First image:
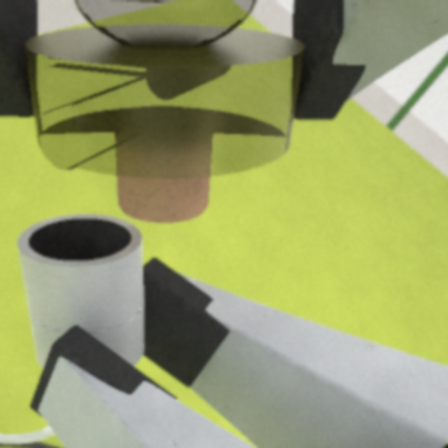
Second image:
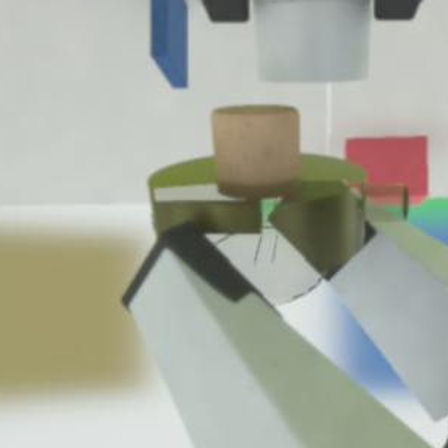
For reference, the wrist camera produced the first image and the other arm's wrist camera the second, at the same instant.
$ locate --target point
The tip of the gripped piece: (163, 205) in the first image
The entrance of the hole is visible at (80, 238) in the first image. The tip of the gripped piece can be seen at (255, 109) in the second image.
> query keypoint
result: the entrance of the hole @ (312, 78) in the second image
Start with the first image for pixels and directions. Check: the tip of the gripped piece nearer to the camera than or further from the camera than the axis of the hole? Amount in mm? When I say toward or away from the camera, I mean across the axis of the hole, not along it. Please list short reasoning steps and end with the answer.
The first image: tip at (163, 205), hole at (80, 238)
The second image: tip at (255, 109), hole at (312, 78)
Let g be the gap along the axis, d the offset away from the first image's camera, and s the offset to the right in the first image
s ≈ 15.6 mm
In the first image it looks 5.0 mm out along the axis: 0.91 g + 0.4 d - 0.03 s = 5.0
In the second image it looks -10.9 mm across the axis (right is positive): -0.86 d - 0.51 s = -10.9
Solving: g = 4.5 mm, d = 3.4 mm
So: further, 3.4 mm
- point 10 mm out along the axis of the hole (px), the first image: (75, 183)
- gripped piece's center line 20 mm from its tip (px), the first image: (164, 85)
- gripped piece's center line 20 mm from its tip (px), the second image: (260, 210)
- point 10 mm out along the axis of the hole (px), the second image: (312, 128)
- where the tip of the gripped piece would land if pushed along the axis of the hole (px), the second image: (253, 83)
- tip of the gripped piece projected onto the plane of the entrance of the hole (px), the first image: (162, 229)
